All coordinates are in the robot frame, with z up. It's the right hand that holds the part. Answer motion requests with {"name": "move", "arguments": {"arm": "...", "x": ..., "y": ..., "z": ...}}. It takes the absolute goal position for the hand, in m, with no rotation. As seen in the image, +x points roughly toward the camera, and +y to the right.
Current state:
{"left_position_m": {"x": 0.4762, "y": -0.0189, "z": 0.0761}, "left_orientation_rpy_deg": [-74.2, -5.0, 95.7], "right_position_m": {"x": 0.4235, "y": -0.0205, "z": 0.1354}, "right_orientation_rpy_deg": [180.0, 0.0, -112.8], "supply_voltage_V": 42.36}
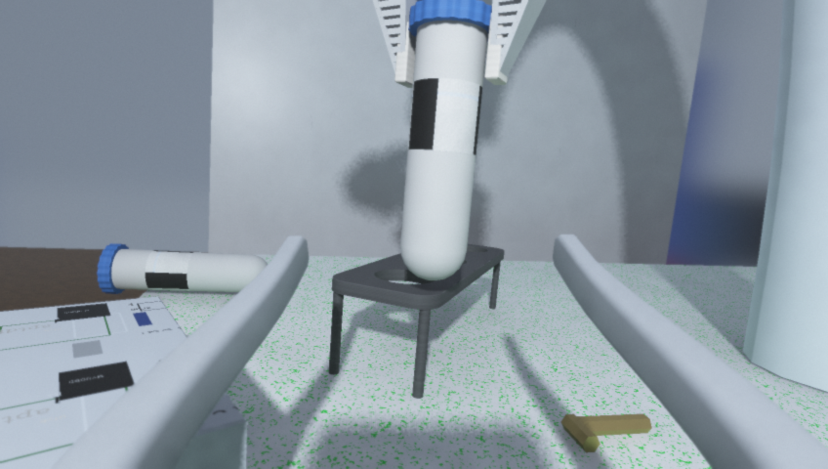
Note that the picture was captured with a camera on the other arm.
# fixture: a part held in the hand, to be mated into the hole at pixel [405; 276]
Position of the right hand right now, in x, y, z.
{"x": 0.4235, "y": -0.0205, "z": 0.1354}
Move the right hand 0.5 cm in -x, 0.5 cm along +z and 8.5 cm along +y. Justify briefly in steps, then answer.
Now at {"x": 0.4235, "y": -0.0205, "z": 0.1354}
Move by {"x": -0.0050, "y": 0.0850, "z": 0.0050}
x: 0.4235 - 0.0050 = 0.4185
y: -0.0205 + 0.0850 = 0.0645
z: 0.1354 + 0.0050 = 0.1404
Answer: {"name": "move", "arguments": {"arm": "right", "x": 0.4185, "y": 0.0645, "z": 0.1404}}
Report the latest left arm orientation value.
[-74.2, -5.0, 95.7]
